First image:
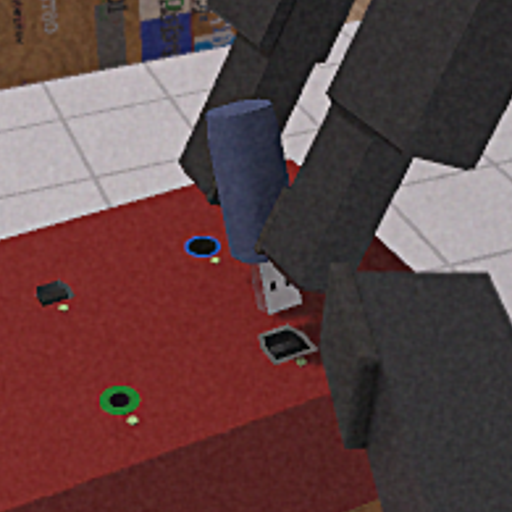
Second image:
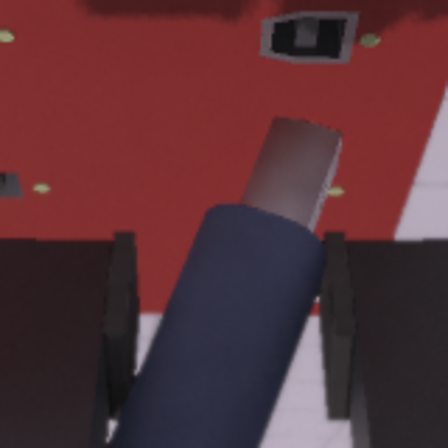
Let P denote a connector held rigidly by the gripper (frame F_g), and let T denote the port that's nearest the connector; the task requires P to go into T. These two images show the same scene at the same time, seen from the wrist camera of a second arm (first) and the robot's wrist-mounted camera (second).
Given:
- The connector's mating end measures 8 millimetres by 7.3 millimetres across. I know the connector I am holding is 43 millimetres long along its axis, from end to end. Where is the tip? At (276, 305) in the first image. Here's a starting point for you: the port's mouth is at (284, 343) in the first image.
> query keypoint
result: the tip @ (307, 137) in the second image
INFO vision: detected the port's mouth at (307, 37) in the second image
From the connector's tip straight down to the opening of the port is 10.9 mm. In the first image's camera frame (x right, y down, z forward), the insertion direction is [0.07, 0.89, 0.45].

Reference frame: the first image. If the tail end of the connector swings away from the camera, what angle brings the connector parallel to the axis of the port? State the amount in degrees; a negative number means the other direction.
-18
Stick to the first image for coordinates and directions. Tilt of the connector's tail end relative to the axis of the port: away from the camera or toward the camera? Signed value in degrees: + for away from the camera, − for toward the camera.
18
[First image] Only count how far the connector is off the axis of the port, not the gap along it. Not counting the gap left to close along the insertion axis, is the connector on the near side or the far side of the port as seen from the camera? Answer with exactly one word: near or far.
near
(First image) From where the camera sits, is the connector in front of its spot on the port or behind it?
in front
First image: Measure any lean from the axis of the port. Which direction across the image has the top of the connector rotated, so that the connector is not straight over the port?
Left
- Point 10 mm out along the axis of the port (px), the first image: (285, 306)
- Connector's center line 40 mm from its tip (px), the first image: (241, 123)
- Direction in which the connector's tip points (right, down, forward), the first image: [0.20, 0.97, 0.13]
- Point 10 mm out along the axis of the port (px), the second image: (310, 121)
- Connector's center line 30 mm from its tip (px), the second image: (203, 401)
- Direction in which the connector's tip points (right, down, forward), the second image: [0.35, -0.79, 0.51]
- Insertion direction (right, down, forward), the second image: [0.00, -0.84, 0.54]
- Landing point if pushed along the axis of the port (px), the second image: (304, 46)
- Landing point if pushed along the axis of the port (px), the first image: (276, 345)
